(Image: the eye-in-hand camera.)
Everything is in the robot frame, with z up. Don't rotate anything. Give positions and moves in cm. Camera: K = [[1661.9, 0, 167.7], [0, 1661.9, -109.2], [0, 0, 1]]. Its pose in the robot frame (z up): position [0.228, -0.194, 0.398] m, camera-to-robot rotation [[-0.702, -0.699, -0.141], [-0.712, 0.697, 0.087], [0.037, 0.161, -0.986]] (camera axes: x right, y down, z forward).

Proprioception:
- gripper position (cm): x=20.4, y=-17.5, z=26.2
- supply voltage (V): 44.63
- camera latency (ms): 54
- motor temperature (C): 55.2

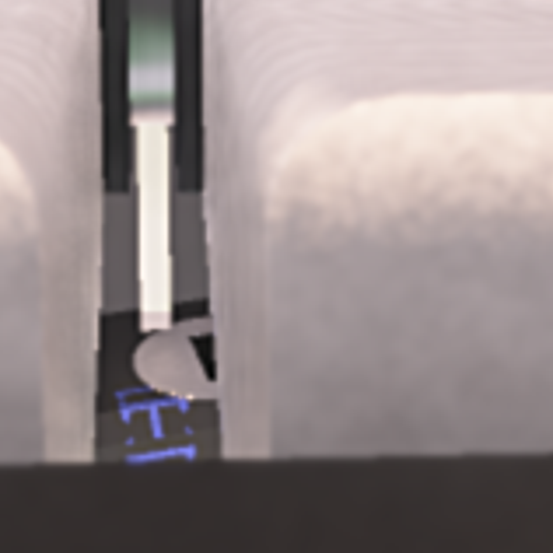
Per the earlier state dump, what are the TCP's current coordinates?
x=20.4, y=-17.5, z=26.2

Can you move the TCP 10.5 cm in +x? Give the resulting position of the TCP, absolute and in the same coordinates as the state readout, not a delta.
x=30.9, y=-17.5, z=26.2
